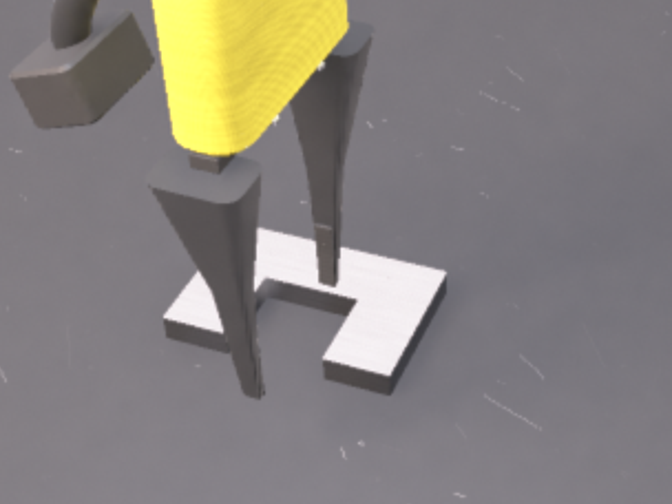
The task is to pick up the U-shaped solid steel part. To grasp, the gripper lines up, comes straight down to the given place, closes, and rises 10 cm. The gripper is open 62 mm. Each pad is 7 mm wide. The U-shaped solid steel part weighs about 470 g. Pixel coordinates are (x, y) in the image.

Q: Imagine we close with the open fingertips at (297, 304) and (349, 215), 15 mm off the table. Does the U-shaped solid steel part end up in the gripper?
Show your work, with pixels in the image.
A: Way in: clear.
Between the pads: nothing. They close 3 mm short of it.
Answer: No
